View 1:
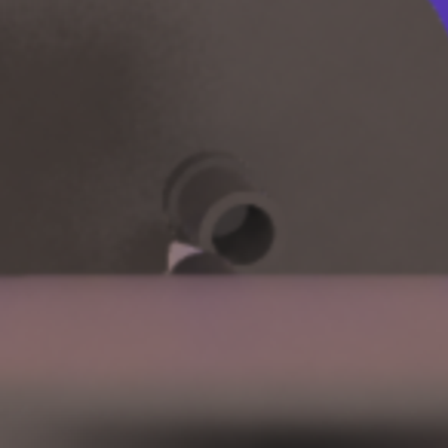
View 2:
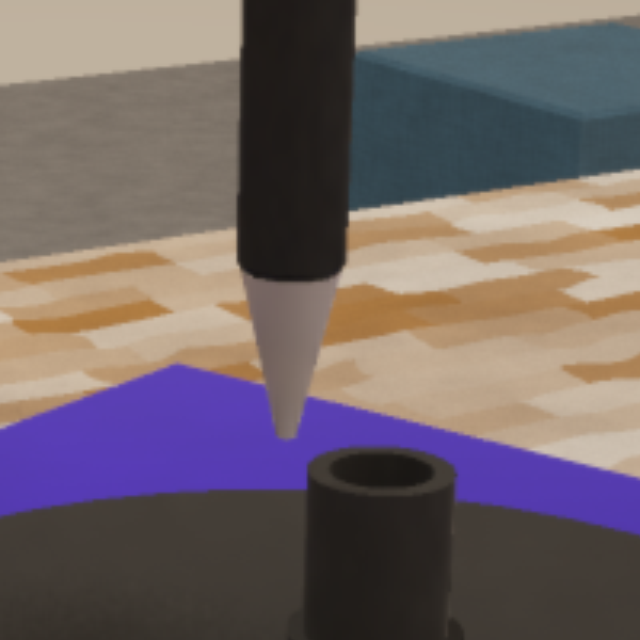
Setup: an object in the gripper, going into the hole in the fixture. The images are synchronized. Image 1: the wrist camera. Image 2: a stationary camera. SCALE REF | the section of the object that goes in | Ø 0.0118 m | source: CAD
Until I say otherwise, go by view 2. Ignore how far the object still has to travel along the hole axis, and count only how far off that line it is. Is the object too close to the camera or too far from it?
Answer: Too close
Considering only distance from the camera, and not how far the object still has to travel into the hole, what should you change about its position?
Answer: Move it farther from the camera
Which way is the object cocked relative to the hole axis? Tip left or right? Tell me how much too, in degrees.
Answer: 0°
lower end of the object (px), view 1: (175, 248)
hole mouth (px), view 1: (243, 235)
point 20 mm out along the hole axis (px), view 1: (271, 266)
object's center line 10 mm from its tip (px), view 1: (187, 265)
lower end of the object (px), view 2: (286, 436)
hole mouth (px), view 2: (381, 470)
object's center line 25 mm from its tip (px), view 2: (292, 233)
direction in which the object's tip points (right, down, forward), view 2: [0.00, 0.93, 0.36]
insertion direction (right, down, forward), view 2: [0.00, 0.93, 0.36]
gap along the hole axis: 7.6 mm
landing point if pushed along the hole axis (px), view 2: (284, 495)
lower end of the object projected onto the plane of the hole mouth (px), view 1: (168, 236)
